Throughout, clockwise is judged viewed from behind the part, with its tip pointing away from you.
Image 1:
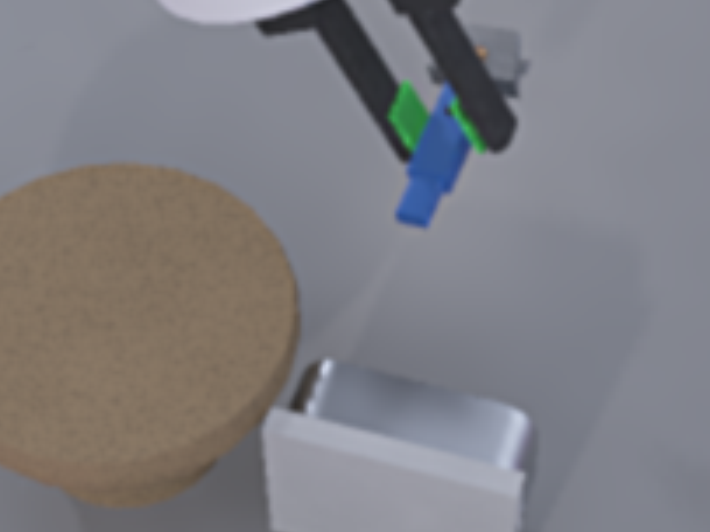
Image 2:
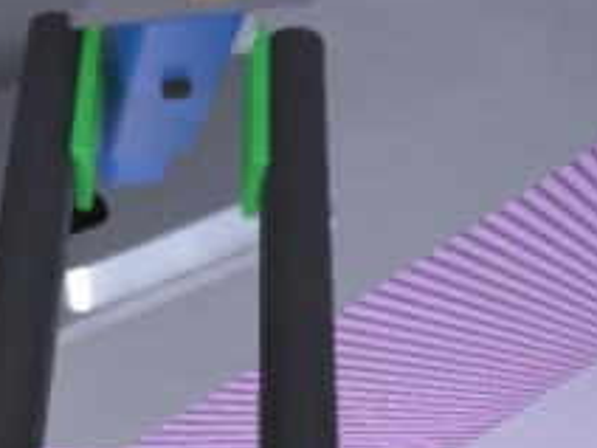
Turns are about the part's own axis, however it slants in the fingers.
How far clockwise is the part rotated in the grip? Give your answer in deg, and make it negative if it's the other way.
-15.6

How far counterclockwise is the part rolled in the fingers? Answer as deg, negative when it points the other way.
15.6
